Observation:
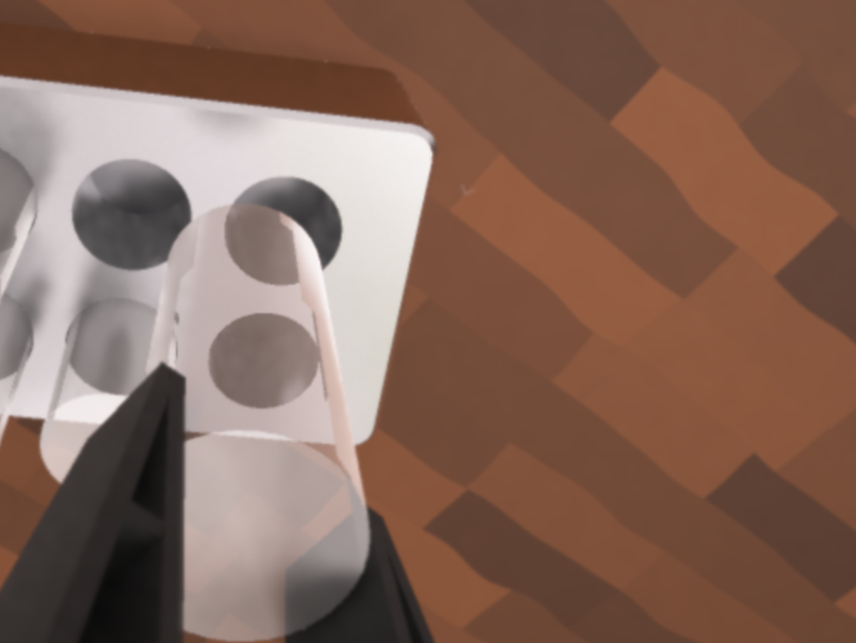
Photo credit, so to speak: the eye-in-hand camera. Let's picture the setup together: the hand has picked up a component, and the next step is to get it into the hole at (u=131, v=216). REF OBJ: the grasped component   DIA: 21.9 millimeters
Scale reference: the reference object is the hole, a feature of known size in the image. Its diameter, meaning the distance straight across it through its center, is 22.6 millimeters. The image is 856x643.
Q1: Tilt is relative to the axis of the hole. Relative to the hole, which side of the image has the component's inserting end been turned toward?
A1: Right
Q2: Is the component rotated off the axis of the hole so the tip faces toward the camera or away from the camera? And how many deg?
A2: 4° away
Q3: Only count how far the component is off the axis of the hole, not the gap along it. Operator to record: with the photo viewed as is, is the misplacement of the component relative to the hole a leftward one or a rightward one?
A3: Rightward
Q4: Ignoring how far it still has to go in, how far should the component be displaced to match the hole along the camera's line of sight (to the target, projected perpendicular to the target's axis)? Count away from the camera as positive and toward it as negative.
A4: +13.2 mm
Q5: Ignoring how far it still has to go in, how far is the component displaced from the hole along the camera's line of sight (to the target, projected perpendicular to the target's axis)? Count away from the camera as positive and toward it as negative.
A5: -13.2 mm
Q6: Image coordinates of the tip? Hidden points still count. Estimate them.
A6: [243, 275]
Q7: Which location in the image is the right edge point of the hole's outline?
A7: [191, 221]
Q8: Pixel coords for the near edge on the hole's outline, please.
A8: [135, 159]
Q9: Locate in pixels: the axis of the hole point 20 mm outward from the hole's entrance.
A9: [122, 260]
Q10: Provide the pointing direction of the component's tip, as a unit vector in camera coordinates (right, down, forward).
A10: [-0.01, -0.40, 0.92]
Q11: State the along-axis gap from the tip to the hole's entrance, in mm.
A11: 49.0
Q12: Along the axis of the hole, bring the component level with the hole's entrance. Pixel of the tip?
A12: [238, 159]
